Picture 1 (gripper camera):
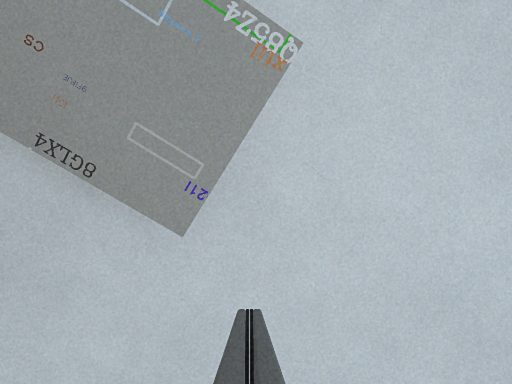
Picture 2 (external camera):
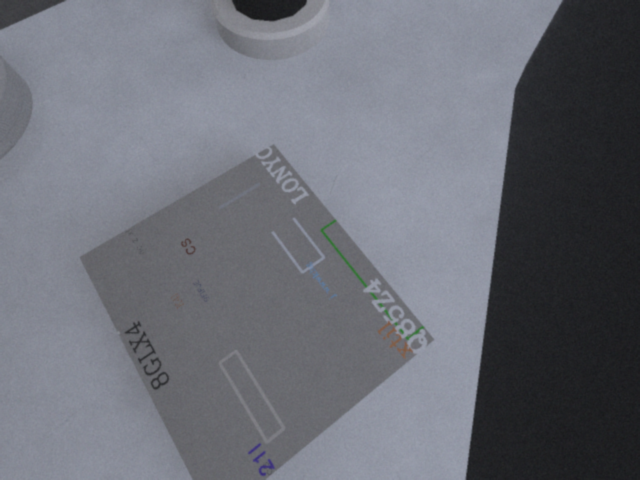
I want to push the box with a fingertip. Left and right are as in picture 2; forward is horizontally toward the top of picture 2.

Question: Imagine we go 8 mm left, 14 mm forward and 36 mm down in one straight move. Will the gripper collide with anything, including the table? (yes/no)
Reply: no
